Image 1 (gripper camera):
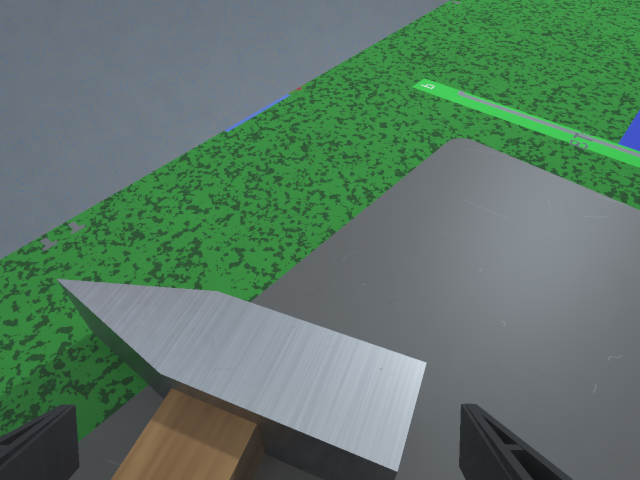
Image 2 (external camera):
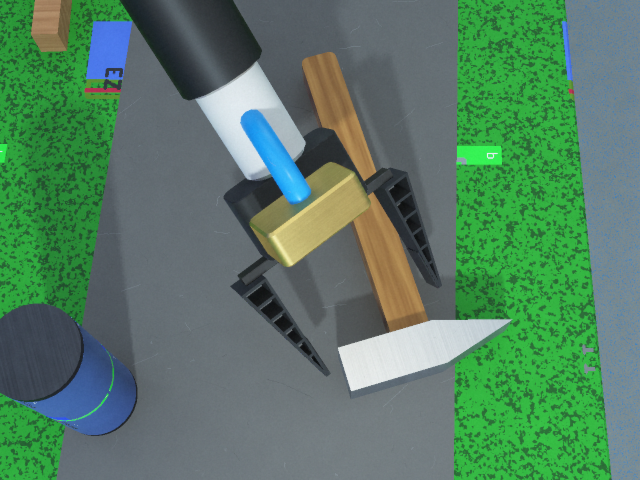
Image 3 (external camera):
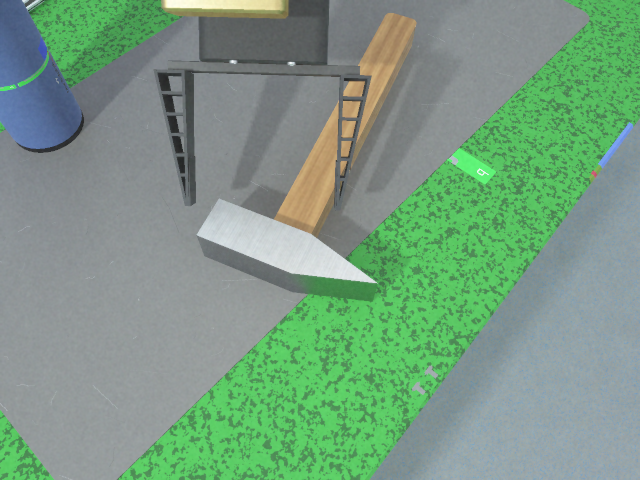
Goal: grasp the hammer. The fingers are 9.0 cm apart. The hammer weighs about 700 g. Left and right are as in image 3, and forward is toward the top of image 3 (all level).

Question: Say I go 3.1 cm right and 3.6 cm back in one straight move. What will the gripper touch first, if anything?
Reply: The hammer
